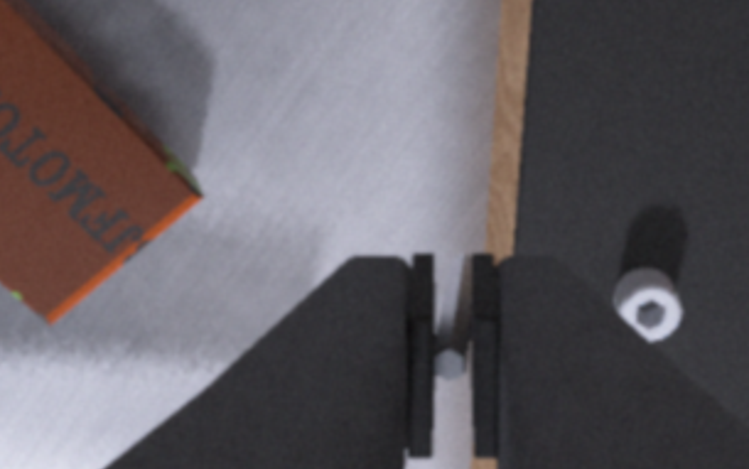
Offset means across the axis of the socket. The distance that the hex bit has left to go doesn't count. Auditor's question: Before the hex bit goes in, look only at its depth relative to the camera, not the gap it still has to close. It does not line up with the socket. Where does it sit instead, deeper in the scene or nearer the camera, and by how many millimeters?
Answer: Nearer the camera, 16 mm
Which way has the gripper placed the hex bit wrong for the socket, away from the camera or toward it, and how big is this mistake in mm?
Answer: Toward the camera, 16 mm.
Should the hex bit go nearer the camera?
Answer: No
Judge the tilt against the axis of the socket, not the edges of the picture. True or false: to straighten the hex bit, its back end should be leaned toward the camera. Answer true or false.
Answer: false
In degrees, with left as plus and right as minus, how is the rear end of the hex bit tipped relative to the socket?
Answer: +2°
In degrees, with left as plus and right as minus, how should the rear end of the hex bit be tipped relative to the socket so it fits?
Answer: -2°
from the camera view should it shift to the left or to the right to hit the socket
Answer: to the right
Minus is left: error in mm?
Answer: -21 mm
